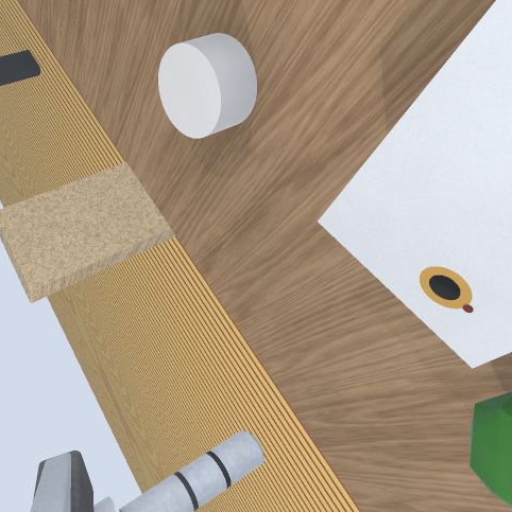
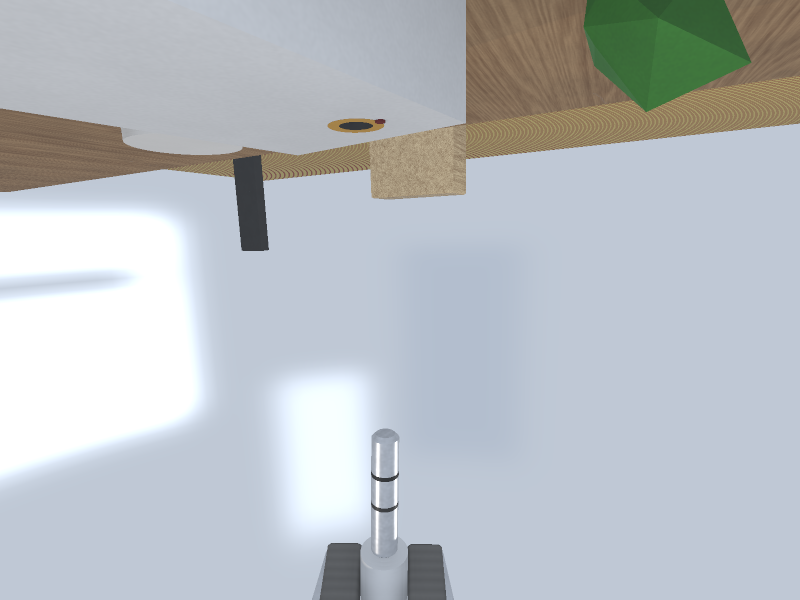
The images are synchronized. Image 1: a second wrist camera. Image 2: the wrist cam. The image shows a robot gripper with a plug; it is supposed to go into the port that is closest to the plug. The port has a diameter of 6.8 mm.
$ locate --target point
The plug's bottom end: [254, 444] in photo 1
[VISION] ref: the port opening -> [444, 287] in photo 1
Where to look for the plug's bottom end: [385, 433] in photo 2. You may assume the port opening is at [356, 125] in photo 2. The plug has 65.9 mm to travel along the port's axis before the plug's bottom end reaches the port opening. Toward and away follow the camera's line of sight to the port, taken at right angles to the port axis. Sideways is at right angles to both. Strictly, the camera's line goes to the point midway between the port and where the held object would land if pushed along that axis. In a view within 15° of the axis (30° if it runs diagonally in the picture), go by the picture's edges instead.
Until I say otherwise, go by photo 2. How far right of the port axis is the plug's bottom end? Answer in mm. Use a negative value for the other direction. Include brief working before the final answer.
Tip at [385, 433], port at [356, 125]
Gap along the axis ≈ 65.9 mm
Pushed straight in, it lands at [373, 124]
Its miss has a component of 18.0 px right
Scale that way ≈ 5.05 px/mm
Offset = 18.0 / 5.05 = 3.6 mm
Final answer: 3.6

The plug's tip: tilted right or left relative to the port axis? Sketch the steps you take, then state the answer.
Tip at [385, 433]
30 mm back along its center line: [384, 550]
If it were straight, that would be at [389, 549]
The difference has a component of 5.4 px left
At about 4.2 px/mm, that's 5.4 / 4.2 = 1.3 mm
Its back end leans asin(1.3 / 30) = 2° that way, so its tip points right
Final answer: Right

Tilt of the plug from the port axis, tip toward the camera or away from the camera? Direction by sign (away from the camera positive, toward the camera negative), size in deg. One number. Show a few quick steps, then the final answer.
If it were straight, the plug would be seen about 118° from end-on
It's seen about 118° from end-on
Its back end leans 118 - 118 = 0°
Final answer: 0

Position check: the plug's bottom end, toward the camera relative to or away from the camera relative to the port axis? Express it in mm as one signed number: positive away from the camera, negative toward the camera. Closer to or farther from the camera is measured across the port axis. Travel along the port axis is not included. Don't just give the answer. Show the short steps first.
Photo 2: tip at [385, 433], port at [356, 125]
Photo 1: tip at [254, 444], port at [444, 287]
Let g be the gap along the axis, d the offset away from photo 2's camera, and s the offset to the right in photo 2
s ≈ 3.6 mm
In photo 2 it looks 63.9 mm out along the axis: 0.97 g + 0.23 d = 63.9
In photo 1 it looks 3.4 mm across the axis (down is positive): -0.65 d + 0.76 s = 3.4
Solving: g = 66.1 mm, d = -1.0 mm
Final answer: -1.0
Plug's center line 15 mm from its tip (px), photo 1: [193, 485]
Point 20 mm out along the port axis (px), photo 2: [360, 227]
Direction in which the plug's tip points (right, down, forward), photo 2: [0.01, -0.99, -0.16]
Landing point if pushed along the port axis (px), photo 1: [453, 301]

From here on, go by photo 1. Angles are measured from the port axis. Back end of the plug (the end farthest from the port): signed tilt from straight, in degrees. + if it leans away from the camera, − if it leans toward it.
-2°

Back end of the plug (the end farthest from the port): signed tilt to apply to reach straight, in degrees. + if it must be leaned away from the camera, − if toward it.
2°
